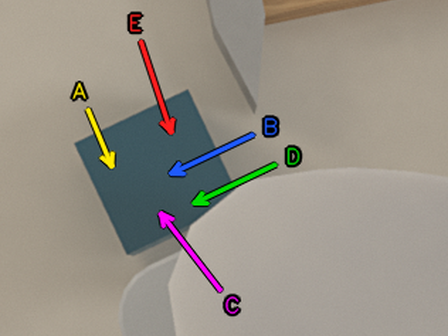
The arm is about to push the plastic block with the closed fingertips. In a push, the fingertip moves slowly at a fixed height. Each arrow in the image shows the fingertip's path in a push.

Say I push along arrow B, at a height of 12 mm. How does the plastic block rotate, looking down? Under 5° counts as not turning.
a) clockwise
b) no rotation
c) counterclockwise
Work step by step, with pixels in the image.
The push goes from (252, 134) to (171, 173).
In the image, it goes mostly left.
The center of mass is at (159, 176).
The push's line passes through the center of mass.
Pushing left, through the center of mass, slides it with almost no turn.
Answer: b
